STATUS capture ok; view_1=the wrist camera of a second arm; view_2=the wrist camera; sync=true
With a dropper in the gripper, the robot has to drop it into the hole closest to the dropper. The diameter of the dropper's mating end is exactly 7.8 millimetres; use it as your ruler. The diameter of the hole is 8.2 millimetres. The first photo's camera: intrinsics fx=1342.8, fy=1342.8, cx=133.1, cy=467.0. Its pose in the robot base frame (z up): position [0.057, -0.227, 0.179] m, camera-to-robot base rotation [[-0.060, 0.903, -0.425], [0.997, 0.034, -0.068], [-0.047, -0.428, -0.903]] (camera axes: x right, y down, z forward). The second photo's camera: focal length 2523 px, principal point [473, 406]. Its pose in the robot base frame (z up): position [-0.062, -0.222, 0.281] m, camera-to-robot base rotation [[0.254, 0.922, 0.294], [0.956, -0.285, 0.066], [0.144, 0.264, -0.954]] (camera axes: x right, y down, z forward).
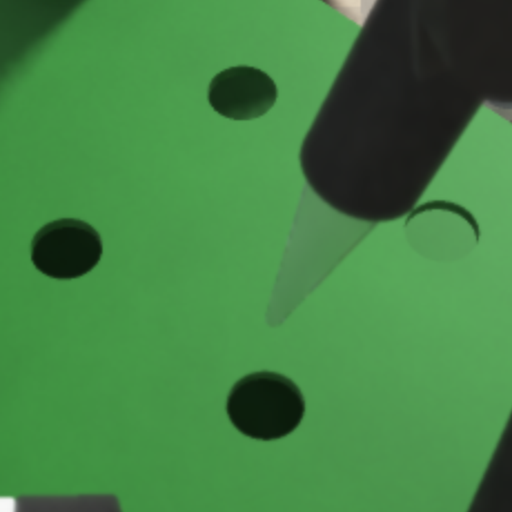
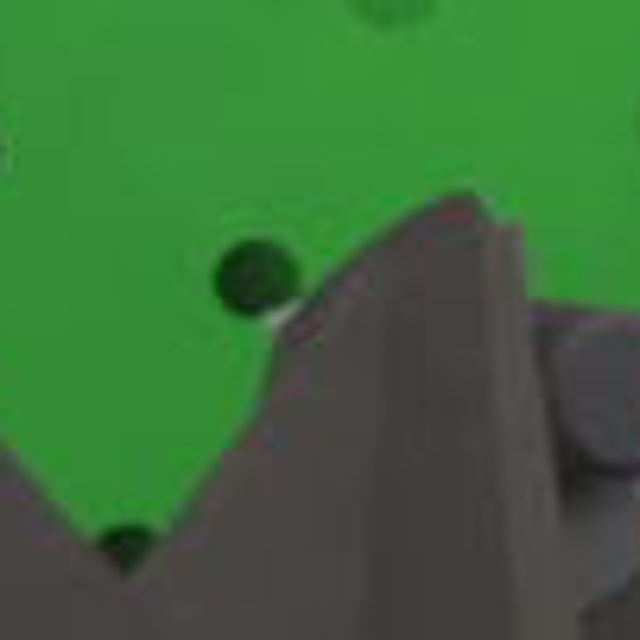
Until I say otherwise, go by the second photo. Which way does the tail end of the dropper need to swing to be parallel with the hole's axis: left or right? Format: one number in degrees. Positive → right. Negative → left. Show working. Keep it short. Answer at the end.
Tip at [268, 323]
50 mm back along its center line: [504, 370]
If it were straight, that would be at [319, 499]
The difference has a component of 190.1 px right
At about 14.91 px/mm, that's 190.1 / 14.91 = 12.7 mm
Its tail end leans asin(12.7 / 50) = 15° that way, so its tip points left
Final answer: -15

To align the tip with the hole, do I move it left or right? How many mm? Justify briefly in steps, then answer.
Tip at [268, 323], hole at [257, 282]
Gap along the axis ≈ 16.7 mm
Pushed straight in, it lands at [256, 281]
Its miss has a component of 0.7 px left
Scale that way ≈ 10.95 px/mm
Offset = 0.7 / 10.95 = 0.1 mm
Final answer: right, 0.1 mm

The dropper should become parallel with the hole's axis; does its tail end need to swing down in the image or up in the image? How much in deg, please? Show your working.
Tip at [268, 323]
50 mm back along its center line: [504, 370]
If it were straight, that would be at [319, 499]
The difference has a component of 111.6 px up in the image
At about 14.42 px/mm, that's 111.6 / 14.42 = 7.7 mm
Its tail end leans asin(7.7 / 50) = 9° that way, so its tip points down in the image
Final answer: down, 9 degrees
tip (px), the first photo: [272, 320]
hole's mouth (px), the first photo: [265, 405]
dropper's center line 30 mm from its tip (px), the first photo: [407, 91]
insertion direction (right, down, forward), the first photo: [0.05, 0.43, 0.90]
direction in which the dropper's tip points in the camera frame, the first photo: [-0.25, 0.47, 0.85]
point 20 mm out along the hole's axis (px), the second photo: [272, 333]
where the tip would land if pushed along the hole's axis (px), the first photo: [265, 404]
